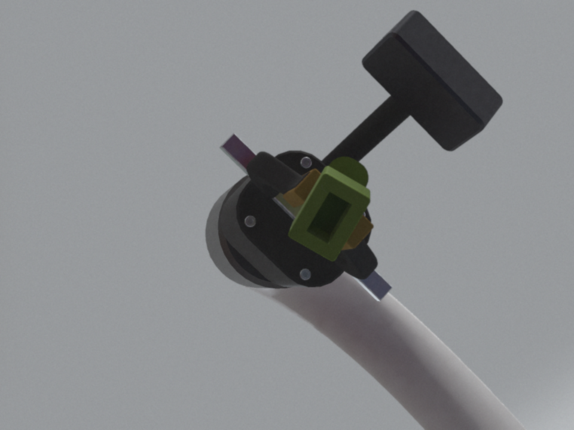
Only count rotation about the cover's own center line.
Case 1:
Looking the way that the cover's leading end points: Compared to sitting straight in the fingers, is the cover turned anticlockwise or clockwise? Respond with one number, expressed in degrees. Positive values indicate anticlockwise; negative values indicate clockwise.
-15

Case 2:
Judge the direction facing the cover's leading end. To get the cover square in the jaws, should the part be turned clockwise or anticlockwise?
Clockwise

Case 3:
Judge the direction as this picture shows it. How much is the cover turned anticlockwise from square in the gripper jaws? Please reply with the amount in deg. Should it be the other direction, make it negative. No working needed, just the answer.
+15

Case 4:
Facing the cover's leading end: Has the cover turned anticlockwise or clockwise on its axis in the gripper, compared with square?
Anticlockwise
